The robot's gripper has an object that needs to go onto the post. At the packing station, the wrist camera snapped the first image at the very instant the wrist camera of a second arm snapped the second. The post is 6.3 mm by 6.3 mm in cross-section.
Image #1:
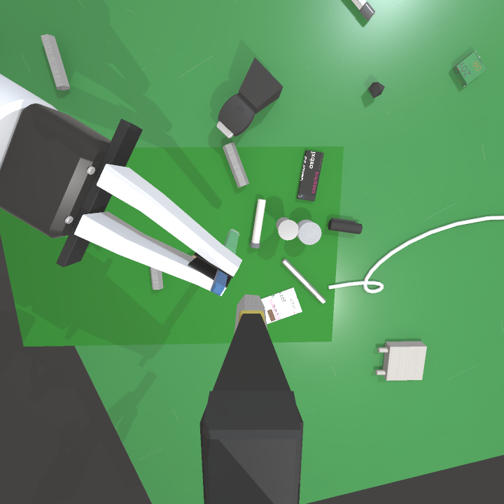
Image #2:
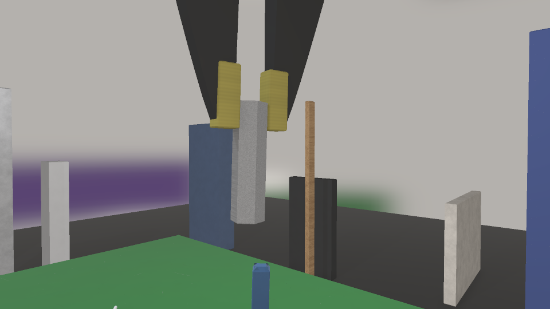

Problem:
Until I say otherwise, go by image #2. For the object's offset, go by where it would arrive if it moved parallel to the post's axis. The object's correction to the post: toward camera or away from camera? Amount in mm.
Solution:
Toward camera, 18.2 mm.
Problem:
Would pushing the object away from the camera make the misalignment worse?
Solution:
Yes
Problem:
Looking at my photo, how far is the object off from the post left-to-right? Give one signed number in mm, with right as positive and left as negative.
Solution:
-5.9 mm
